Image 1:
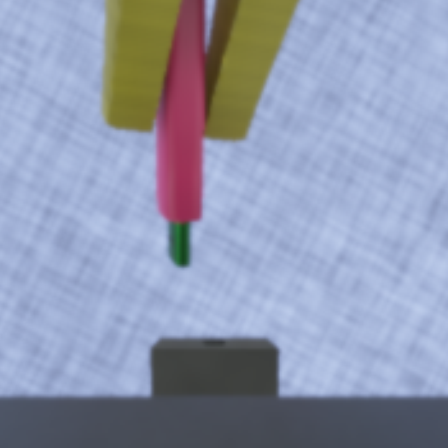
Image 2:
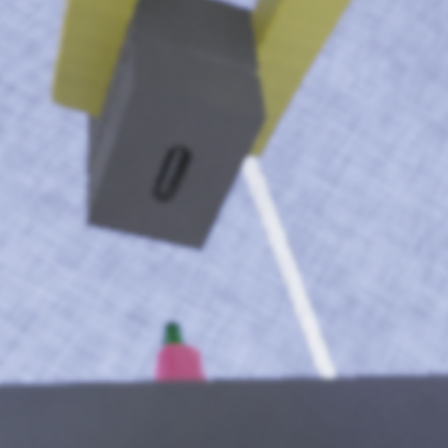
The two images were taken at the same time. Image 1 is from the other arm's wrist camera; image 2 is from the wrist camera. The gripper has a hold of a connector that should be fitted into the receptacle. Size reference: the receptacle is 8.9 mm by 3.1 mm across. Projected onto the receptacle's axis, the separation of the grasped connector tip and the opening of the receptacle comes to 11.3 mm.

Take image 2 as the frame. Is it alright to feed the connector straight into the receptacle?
Not yet. Tilt the connector's rear end 4° left and 15° farther from the camera, pivoting on its tip. Twist it 13° clockwise, as seen from its rear end. Move the connector 1.3 mm right and 18.5 mm closer to the camera. Then slide it straight in.
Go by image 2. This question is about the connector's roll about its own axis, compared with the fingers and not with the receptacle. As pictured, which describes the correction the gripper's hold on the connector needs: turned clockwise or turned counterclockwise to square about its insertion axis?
It needs to be turned counterclockwise.
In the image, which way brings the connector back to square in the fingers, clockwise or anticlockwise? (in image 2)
anticlockwise
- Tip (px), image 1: [178, 261]
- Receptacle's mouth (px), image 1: [214, 342]
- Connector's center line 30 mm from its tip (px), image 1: [179, 43]
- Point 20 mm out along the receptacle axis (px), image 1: [214, 189]
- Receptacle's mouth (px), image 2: [171, 175]
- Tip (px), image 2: [170, 346]
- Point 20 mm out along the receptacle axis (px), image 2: [178, 295]
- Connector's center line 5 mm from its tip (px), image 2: [174, 368]
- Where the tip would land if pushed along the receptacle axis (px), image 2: [167, 283]
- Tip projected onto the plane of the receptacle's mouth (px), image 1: [179, 334]
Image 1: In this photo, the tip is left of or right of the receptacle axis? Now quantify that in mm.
Left, 5.1 mm
